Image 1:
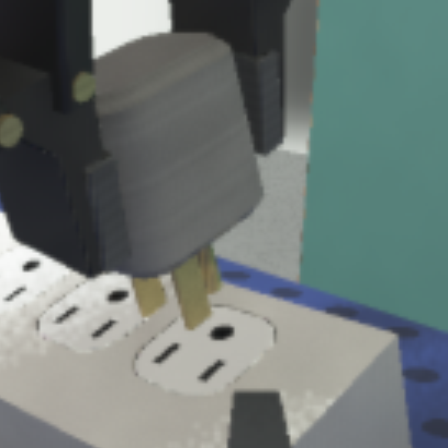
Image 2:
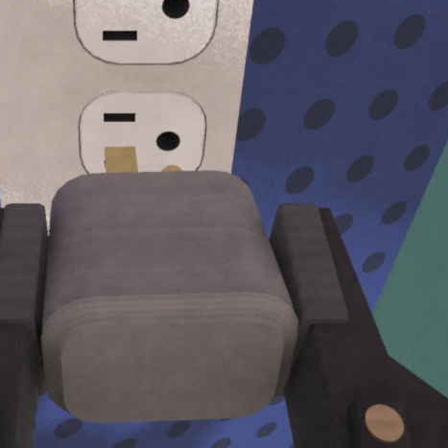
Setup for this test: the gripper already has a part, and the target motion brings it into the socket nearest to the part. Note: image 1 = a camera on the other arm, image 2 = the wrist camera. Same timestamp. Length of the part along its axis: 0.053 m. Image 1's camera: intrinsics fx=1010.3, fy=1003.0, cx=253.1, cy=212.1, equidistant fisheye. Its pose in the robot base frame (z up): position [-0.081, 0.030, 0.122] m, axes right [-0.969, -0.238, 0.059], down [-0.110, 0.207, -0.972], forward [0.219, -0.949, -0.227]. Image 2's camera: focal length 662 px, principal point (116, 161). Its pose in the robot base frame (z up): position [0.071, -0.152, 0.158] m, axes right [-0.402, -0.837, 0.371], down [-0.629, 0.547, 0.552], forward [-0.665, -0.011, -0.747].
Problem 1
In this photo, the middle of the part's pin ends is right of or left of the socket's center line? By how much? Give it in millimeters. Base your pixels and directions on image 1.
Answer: right, 0.2 mm
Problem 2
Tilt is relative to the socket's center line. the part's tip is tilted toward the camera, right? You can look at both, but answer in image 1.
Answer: yes
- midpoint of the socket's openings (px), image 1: (204, 348)
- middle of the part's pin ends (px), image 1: (193, 304)
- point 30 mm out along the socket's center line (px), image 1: (172, 228)
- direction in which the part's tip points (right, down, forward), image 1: [0.21, 0.88, 0.43]
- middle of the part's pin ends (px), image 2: (143, 173)
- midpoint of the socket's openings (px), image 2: (142, 141)
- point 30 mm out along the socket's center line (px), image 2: (147, 231)
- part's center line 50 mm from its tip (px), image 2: (169, 360)
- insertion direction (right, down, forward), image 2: [0.00, -0.59, 0.80]
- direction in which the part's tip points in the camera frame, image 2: [-0.04, -0.54, 0.84]
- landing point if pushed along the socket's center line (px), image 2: (142, 142)
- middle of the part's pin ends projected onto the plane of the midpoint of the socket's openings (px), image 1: (205, 348)
